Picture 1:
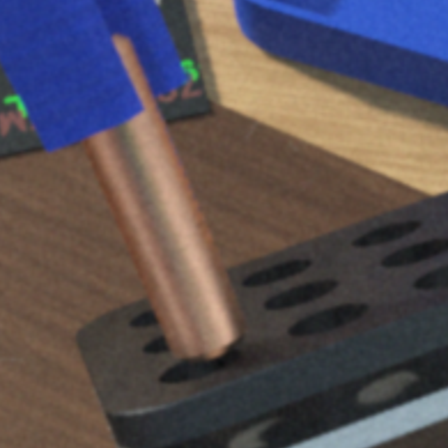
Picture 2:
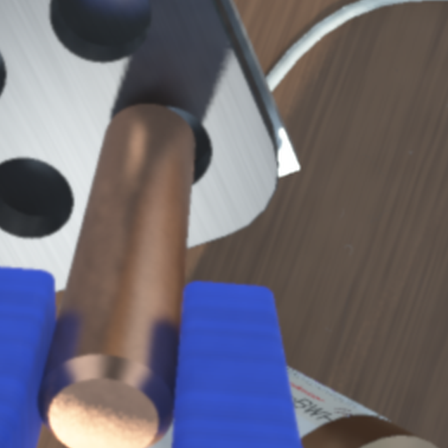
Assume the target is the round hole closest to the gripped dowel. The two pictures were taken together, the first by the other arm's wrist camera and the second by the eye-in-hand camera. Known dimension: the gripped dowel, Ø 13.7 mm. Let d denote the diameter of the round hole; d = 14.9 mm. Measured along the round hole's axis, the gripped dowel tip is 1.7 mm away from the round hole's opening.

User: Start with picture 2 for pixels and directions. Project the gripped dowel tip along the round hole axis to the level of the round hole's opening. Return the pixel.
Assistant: x=151, y=134
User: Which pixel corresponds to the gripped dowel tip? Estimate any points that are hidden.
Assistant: x=150, y=139
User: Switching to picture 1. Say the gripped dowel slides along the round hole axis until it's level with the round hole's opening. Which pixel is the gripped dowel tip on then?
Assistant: x=217, y=358
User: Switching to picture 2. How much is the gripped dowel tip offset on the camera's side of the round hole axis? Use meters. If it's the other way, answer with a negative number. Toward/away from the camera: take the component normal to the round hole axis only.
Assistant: 0.002
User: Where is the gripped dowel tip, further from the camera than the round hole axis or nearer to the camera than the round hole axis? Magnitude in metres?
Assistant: Nearer, 0.002 m
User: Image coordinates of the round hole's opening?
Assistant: x=164, y=150
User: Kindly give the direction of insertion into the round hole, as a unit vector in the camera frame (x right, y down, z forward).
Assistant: [0.03, -0.39, 0.92]
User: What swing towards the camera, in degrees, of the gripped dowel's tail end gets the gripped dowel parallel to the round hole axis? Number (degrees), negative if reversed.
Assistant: 3
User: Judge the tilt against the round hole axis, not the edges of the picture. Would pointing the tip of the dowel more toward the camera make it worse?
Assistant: Yes
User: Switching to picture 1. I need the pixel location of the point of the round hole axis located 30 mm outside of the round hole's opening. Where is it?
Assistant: x=139, y=198
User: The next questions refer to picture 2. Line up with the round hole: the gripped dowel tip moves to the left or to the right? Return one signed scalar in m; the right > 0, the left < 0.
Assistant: 0.002
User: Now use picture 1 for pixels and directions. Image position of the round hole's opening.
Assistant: x=200, y=365
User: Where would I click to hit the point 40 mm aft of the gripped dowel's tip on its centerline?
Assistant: x=121, y=126
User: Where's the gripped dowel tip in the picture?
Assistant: x=214, y=349
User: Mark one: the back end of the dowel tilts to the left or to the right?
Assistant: left
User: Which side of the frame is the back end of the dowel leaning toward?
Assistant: Left
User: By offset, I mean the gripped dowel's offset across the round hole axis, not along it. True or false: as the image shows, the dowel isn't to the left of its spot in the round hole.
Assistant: True
